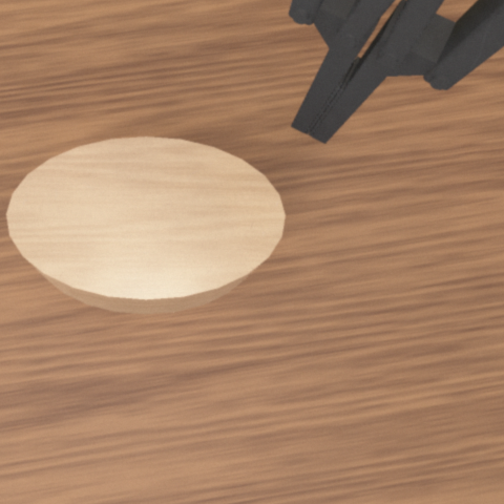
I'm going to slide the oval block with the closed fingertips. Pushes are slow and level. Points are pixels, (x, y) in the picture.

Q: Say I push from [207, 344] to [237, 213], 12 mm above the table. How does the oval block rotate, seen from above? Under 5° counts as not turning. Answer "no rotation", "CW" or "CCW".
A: CCW
